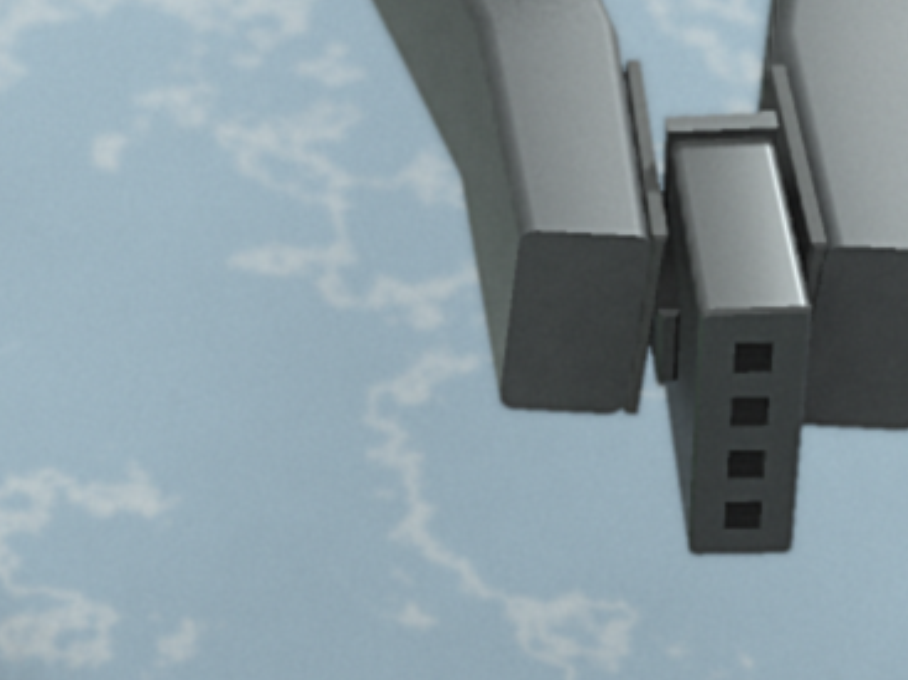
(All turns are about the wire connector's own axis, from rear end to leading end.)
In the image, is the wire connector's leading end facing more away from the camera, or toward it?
Toward
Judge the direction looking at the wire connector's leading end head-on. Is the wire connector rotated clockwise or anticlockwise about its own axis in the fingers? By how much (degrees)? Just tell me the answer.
Anticlockwise, 6.0°
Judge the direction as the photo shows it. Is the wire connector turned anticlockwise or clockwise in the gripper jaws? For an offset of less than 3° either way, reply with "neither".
Anticlockwise
